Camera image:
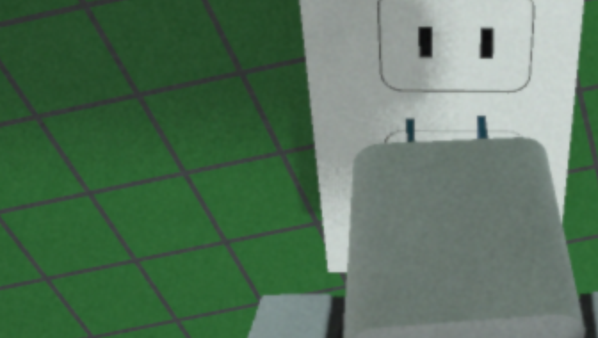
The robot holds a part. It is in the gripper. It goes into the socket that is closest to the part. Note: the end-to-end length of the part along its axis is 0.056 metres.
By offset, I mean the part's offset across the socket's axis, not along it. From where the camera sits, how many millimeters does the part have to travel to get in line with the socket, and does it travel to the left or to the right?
1.4 mm, to the right

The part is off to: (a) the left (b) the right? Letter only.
a

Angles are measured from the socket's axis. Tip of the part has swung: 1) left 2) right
1

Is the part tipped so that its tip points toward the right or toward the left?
Its tip points toward the left.
